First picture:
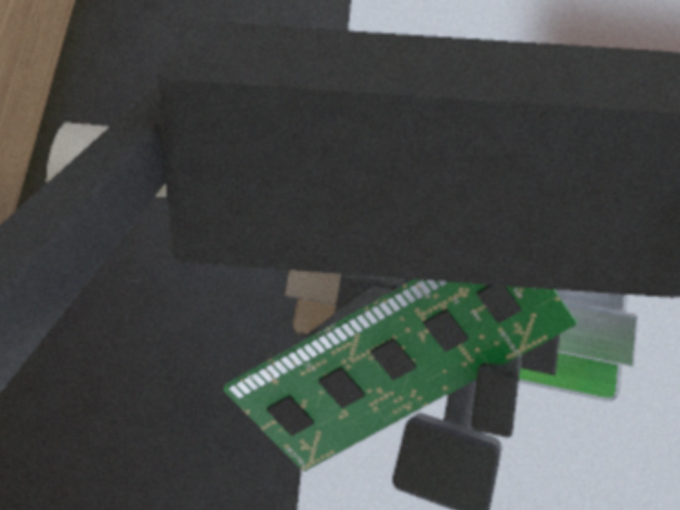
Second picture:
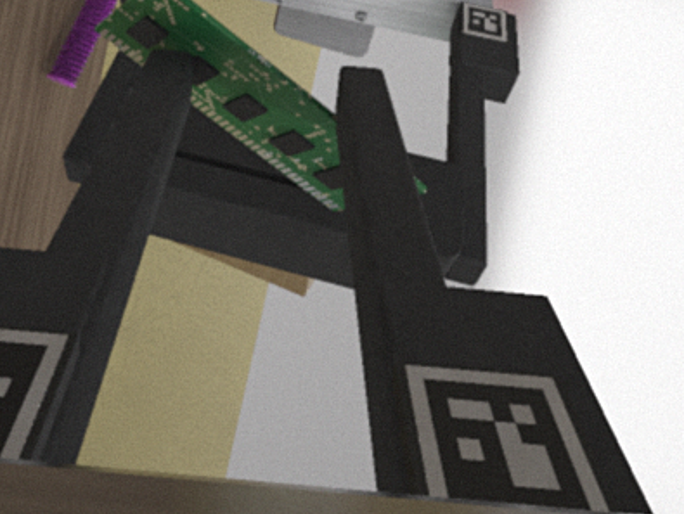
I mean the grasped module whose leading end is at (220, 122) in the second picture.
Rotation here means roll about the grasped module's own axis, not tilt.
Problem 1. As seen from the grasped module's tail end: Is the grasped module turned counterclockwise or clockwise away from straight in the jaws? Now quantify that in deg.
21 deg clockwise
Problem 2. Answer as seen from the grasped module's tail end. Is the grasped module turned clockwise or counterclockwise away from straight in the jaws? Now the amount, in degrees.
21 deg clockwise
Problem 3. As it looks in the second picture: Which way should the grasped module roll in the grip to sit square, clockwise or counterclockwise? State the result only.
Counterclockwise
